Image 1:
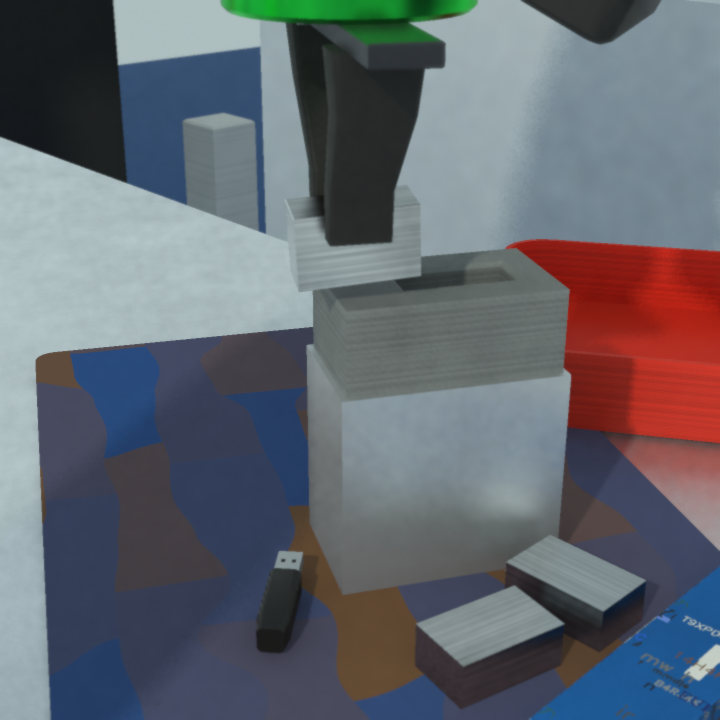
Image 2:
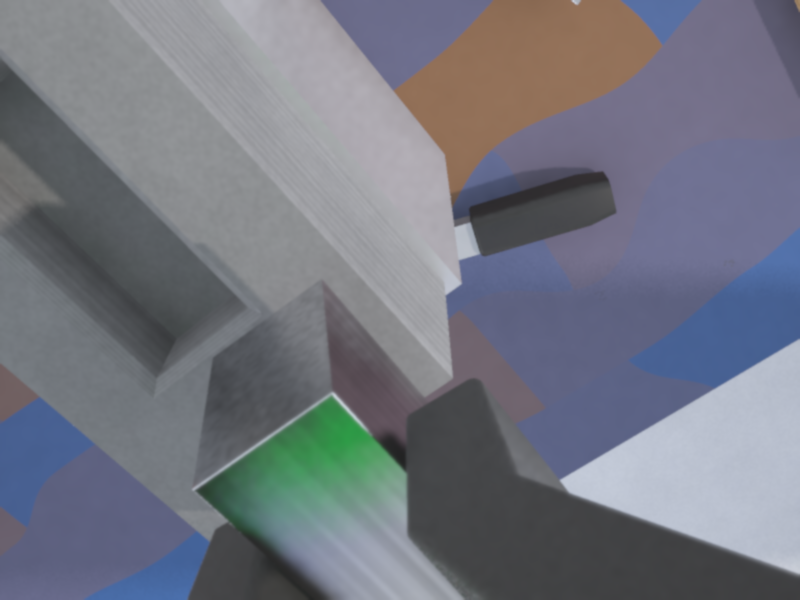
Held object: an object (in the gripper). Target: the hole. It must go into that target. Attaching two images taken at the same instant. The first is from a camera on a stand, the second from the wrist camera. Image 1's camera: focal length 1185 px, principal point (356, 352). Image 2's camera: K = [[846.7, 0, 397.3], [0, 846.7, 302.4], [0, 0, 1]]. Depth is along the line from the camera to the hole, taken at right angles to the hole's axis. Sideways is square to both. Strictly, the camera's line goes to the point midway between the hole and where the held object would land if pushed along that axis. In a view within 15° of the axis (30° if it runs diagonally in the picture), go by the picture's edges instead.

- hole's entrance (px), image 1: (454, 275)
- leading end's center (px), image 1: (355, 273)
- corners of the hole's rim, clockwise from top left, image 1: (390, 272), (500, 262), (519, 278), (405, 289)
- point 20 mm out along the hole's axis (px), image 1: (456, 214)
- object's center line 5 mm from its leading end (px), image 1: (354, 258)
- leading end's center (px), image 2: (368, 428)
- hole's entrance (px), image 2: (81, 237)
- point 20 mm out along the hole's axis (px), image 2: (7, 318)
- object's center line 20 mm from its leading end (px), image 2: (387, 547)
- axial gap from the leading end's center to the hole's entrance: 8.4 mm
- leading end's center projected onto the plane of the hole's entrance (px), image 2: (371, 389)
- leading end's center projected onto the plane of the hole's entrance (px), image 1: (355, 299)

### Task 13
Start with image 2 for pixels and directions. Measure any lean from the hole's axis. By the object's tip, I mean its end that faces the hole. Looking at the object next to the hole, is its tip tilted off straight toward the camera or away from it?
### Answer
Its tip is tilted off away from the camera.

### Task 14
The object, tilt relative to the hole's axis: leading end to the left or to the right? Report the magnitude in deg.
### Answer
left, 7°

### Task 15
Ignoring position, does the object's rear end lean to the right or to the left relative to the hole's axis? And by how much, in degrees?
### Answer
right, 7°

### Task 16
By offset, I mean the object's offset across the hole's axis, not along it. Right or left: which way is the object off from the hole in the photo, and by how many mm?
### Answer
Right, 38.2 mm

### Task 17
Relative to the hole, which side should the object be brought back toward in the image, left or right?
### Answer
Left

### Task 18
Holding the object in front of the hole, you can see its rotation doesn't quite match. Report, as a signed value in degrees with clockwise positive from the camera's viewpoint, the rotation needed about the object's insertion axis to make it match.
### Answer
-3 degrees

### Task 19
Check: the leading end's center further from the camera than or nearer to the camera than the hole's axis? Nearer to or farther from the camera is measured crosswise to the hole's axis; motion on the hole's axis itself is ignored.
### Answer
further

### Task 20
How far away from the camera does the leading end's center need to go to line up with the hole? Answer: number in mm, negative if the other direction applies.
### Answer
-5.0
